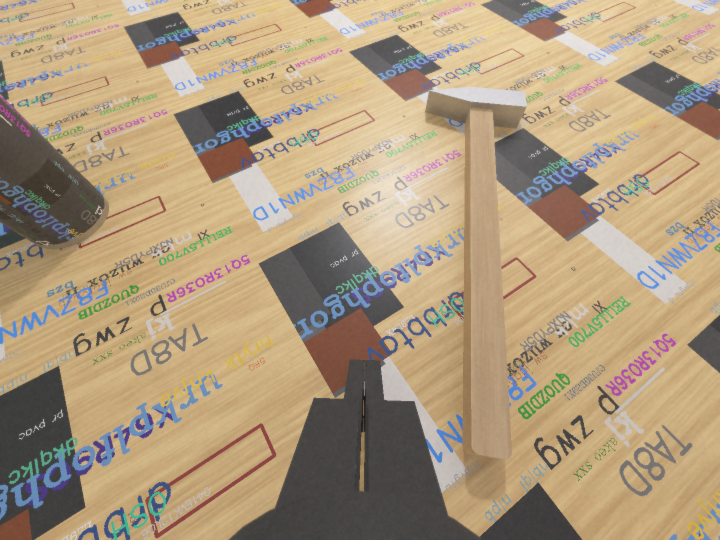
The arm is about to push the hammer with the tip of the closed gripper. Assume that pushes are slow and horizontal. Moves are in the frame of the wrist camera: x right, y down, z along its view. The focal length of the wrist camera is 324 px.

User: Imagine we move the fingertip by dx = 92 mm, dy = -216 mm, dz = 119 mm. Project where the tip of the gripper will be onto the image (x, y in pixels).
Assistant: (466, 90)

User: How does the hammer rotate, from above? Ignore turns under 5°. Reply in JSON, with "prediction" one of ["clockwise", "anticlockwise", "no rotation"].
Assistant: {"prediction": "clockwise"}
